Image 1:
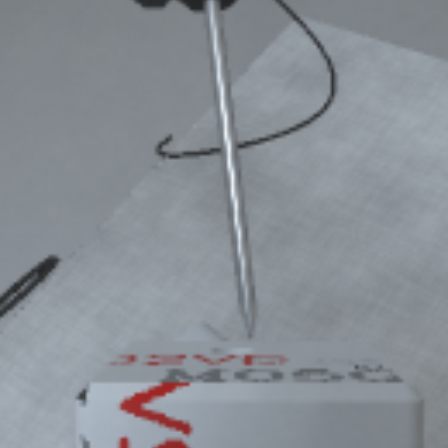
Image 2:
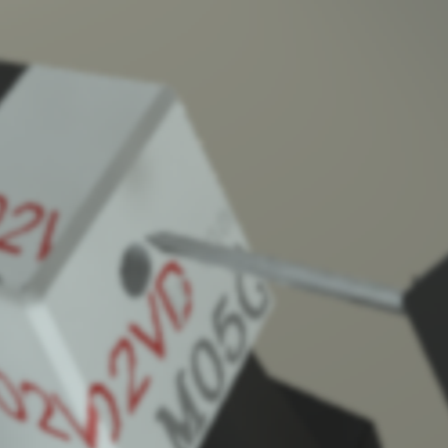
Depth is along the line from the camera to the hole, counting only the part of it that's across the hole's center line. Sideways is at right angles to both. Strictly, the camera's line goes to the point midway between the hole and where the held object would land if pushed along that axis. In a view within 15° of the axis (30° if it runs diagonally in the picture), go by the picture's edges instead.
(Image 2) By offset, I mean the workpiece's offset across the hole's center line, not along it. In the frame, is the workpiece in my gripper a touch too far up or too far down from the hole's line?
up
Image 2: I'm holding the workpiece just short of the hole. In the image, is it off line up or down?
up
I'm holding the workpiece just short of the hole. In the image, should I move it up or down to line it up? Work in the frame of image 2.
down
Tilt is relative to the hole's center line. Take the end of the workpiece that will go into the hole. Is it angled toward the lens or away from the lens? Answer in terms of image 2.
Away from the lens
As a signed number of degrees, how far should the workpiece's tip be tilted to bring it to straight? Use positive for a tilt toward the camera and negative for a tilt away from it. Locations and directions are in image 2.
+11°
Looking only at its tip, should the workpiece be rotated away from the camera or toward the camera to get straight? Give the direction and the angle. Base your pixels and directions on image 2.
Toward the camera, 11°
